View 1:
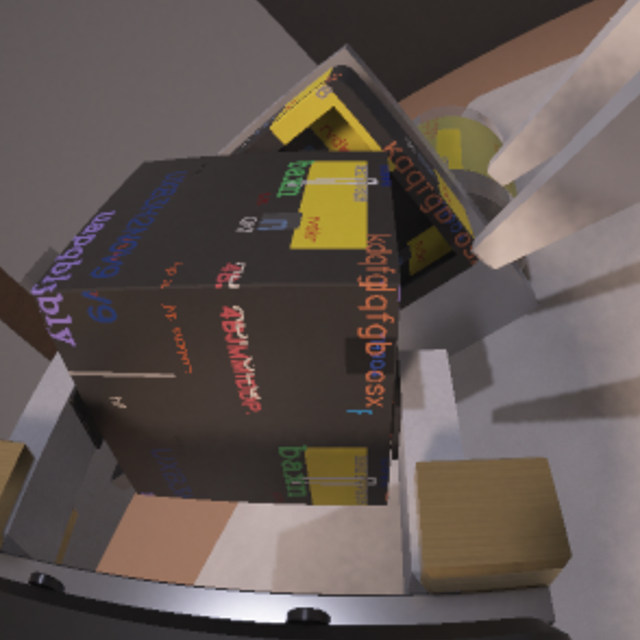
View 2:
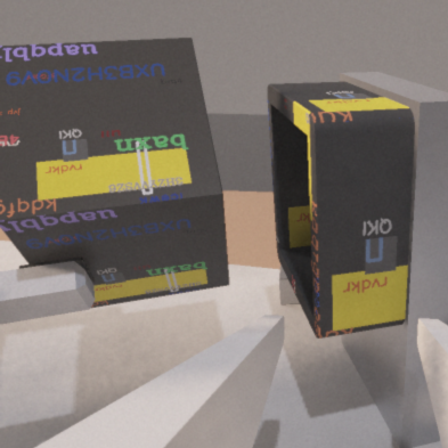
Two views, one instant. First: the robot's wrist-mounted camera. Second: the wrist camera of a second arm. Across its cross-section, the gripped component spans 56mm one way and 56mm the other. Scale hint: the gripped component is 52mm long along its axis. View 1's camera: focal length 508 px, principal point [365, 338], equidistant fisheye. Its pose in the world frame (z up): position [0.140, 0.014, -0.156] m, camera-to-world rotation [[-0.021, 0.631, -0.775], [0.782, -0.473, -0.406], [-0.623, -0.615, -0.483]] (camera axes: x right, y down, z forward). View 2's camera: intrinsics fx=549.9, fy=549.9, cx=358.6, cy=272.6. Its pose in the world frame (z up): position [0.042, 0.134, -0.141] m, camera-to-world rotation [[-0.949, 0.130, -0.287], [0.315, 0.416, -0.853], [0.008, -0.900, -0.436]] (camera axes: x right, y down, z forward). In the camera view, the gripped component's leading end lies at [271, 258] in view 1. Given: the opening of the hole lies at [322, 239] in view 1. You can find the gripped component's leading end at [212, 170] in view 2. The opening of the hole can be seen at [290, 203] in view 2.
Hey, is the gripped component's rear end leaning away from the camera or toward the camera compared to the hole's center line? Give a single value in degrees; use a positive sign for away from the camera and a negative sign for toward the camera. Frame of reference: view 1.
1.2
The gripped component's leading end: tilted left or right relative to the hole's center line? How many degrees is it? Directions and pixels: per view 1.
left, 1.7°
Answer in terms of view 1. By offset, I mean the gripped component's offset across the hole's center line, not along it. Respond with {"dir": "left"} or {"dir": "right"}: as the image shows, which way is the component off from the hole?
{"dir": "left"}
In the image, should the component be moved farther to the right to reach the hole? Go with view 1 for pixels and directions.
Yes
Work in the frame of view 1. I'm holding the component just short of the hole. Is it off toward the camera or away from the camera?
It's off toward the camera.
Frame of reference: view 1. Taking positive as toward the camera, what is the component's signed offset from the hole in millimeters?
+4 mm
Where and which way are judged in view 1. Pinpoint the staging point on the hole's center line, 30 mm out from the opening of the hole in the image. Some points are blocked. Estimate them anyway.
[310, 297]
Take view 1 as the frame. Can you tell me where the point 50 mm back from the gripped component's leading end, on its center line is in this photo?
[231, 411]
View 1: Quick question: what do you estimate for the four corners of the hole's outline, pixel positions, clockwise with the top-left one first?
[190, 228], [333, 105], [457, 255], [314, 344]
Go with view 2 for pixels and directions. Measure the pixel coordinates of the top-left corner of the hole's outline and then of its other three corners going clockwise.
[270, 103], [307, 135], [313, 317], [279, 249]
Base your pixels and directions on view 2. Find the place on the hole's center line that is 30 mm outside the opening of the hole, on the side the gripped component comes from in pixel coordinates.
[199, 212]
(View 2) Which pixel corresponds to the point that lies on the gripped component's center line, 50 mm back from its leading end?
[40, 189]
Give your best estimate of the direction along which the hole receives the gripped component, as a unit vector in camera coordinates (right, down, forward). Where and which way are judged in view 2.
[0.95, -0.13, 0.29]
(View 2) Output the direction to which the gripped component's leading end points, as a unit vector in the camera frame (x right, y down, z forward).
[0.95, -0.16, 0.27]
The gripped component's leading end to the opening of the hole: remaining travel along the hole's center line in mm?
24 mm
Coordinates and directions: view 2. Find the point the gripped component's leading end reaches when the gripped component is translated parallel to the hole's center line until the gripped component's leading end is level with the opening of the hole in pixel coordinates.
[287, 165]
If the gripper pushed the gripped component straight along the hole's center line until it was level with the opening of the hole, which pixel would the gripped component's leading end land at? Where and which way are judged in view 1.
[286, 216]
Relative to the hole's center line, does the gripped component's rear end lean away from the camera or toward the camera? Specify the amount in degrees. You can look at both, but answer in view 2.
away, 0.7°
